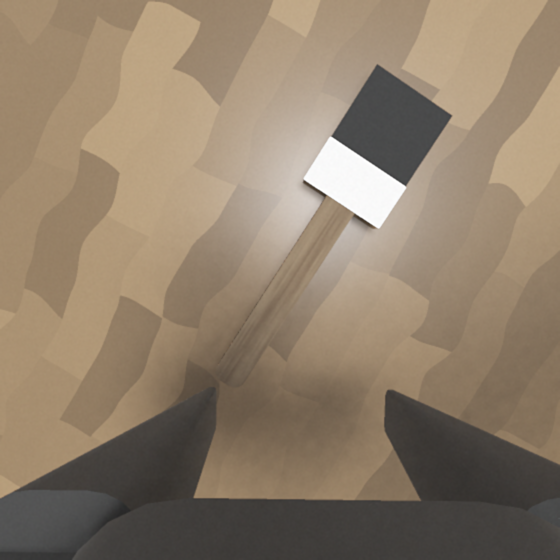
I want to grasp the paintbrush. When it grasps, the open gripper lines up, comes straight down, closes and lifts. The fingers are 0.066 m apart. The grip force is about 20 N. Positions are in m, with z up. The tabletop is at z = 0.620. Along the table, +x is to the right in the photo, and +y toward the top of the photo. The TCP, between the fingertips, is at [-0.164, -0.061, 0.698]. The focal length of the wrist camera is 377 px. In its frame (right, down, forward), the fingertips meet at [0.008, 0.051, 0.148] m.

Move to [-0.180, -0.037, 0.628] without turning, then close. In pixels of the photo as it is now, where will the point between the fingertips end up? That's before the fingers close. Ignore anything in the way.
[266, 315]

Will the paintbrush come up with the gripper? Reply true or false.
true

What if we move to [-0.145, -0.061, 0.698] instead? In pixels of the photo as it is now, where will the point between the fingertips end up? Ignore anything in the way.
[348, 408]

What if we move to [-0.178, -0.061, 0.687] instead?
[265, 397]

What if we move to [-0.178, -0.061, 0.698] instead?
[264, 407]

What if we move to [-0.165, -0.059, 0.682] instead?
[295, 389]

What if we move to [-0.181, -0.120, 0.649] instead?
[263, 476]

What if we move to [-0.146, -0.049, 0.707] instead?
[351, 388]

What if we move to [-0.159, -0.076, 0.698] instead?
[312, 444]
